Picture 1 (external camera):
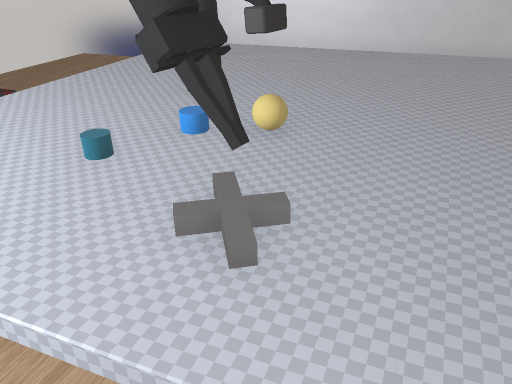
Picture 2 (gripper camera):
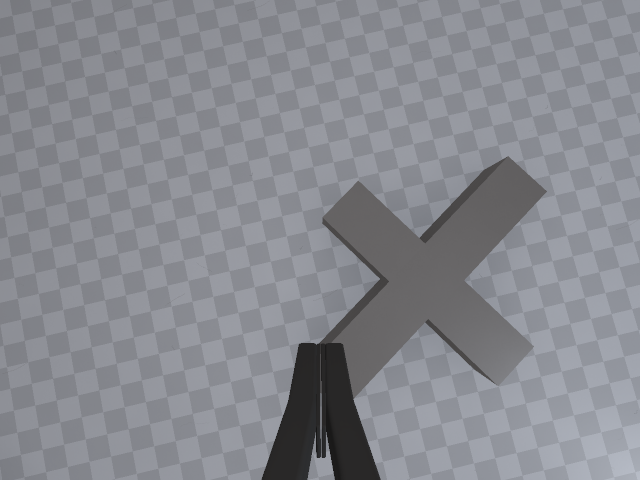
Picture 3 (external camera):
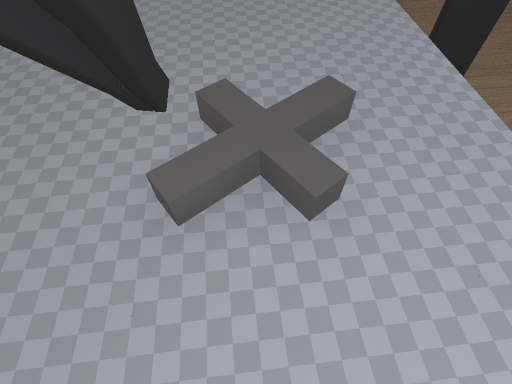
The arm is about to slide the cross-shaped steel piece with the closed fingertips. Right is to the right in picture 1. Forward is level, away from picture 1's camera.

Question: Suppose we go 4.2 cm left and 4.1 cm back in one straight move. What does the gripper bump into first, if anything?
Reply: Nothing
